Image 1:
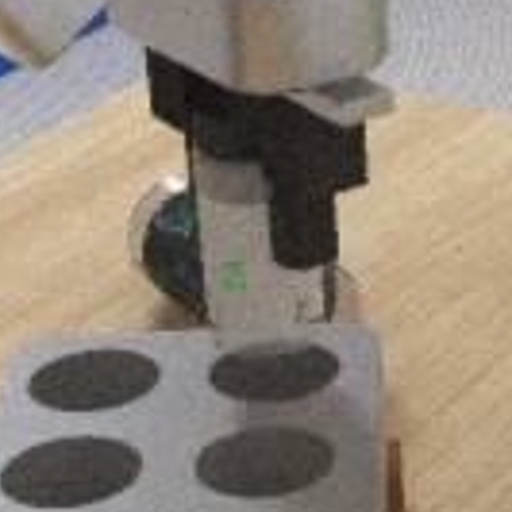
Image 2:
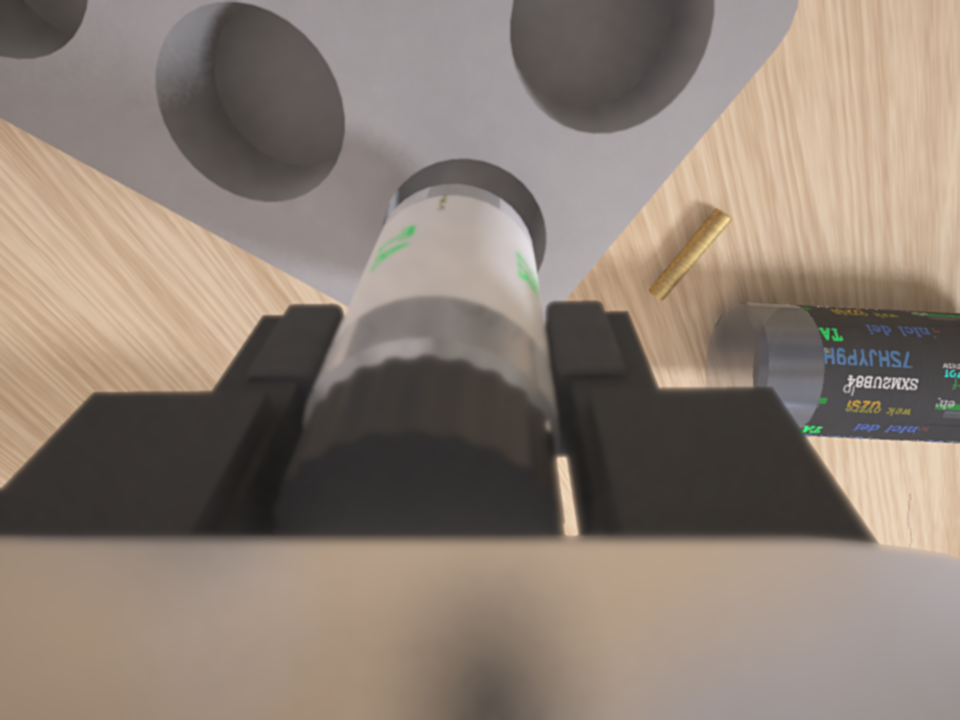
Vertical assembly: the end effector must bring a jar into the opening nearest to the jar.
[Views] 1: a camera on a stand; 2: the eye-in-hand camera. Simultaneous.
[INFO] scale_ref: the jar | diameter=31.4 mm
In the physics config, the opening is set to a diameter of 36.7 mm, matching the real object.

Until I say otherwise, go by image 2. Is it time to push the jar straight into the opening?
Yes. It's lined up and straight, so slide it straight in.

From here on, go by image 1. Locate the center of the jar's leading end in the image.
(268, 336)

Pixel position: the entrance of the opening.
(274, 370)

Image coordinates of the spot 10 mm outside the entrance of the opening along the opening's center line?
(271, 338)

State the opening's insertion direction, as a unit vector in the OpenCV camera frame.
[0.02, 0.91, 0.42]

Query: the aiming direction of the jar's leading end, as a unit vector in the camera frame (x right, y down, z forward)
[0.02, 0.91, 0.42]

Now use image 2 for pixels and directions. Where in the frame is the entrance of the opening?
(464, 242)

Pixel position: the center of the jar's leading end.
(456, 257)

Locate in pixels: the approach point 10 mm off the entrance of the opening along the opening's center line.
(462, 261)

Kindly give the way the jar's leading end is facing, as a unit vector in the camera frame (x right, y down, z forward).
[0.02, -0.56, 0.83]

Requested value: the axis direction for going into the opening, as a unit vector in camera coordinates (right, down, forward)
[0.02, -0.56, 0.83]

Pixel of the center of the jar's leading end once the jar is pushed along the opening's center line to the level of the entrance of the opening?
(459, 235)

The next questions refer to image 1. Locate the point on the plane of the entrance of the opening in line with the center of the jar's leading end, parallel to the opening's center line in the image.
(271, 373)
